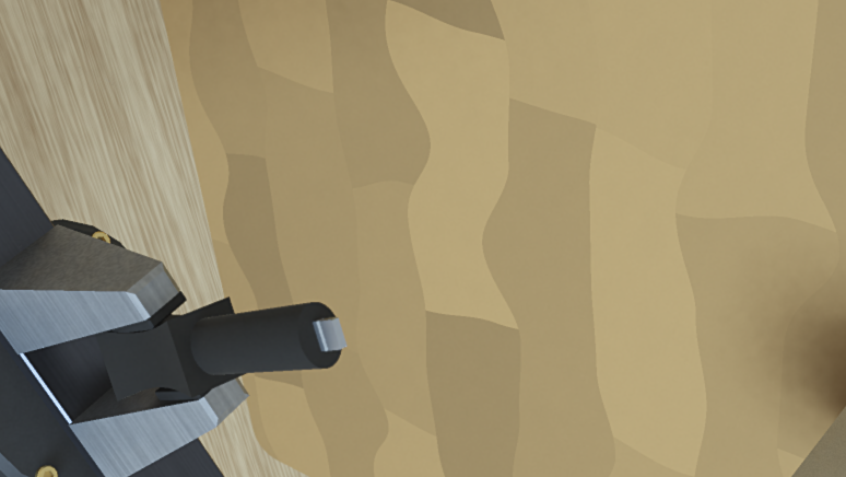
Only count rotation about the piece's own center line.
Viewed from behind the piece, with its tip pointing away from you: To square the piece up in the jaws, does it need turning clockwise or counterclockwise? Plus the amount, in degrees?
Clockwise, 17 degrees

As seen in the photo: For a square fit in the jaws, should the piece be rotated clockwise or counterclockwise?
Counterclockwise

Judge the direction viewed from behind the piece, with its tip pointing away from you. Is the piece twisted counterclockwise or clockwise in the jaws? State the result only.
Counterclockwise

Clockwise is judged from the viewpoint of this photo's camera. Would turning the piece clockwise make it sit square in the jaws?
No
